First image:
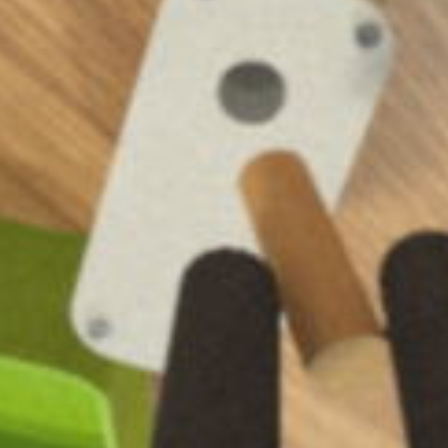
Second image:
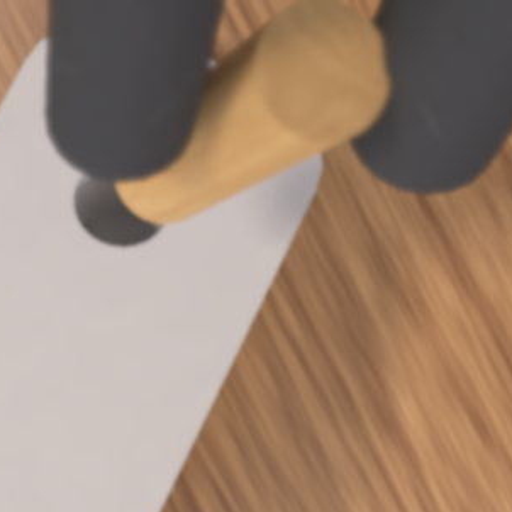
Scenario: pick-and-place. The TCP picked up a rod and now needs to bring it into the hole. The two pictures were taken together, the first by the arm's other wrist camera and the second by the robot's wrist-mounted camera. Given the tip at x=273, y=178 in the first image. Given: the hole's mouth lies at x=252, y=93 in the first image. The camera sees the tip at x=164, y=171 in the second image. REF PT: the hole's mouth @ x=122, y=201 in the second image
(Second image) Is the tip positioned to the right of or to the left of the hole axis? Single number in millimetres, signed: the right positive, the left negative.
3.7
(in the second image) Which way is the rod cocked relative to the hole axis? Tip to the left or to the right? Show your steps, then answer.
Tip at x=164, y=171
30 mm back along its center line: x=286, y=93
If it were straight, that would be at x=203, y=4
The difference has a component of 99.2 px to the right
At about 13.08 px/mm, that's 99.2 / 13.08 = 7.6 mm
Its tail end leans asin(7.6 / 30) = 15° that way, so its tip points to the left
=> left
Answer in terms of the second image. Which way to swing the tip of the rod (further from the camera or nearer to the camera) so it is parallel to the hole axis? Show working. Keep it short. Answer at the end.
Tip at x=164, y=171
30 mm back along its center line: x=286, y=93
If it were straight, that would be at x=203, y=4
The difference has a component of 63.2 px nearer to the camera
At about 11.77 px/mm, that's 63.2 / 11.77 = 5.4 mm
Its tail end leans asin(5.4 / 30) = 10° that way, so its tip points further from the camera
=> nearer
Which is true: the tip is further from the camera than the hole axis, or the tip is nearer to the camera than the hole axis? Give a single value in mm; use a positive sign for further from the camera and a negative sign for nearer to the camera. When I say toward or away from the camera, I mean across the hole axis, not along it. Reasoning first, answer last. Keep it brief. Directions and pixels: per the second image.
The second image: tip at x=164, y=171, hole at x=122, y=201
The first image: tip at x=273, y=178, hole at x=252, y=93
Let g be the gap along the axis, d the offset away from the second image's camera, and s the offset to the right in the second image
s ≈ 3.7 mm
In the second image it looks 3.5 mm out along the axis: 0.41 g + 0.91 d - 0.03 s = 3.5
In the first image it looks 11.9 mm out along the axis: 0.36 g - 0.93 d - 0.01 s = 11.9
Solving: g = 20.1 mm, d = -5.1 mm
=> -5.1
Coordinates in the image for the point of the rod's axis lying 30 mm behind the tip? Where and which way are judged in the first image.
x=334, y=327
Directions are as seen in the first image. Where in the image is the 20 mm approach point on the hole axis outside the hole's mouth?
x=248, y=145
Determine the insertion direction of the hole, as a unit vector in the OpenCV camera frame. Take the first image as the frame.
[-0.06, -0.35, 0.94]
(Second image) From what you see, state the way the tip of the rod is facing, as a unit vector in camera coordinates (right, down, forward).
[-0.20, 0.00, 0.98]
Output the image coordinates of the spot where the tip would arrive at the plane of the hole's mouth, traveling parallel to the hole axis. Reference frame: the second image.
x=146, y=247
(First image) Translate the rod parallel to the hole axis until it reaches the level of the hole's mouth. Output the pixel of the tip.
x=273, y=123
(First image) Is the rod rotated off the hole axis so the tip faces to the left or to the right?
left
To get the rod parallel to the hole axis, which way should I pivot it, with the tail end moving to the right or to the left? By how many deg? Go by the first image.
left, 14°
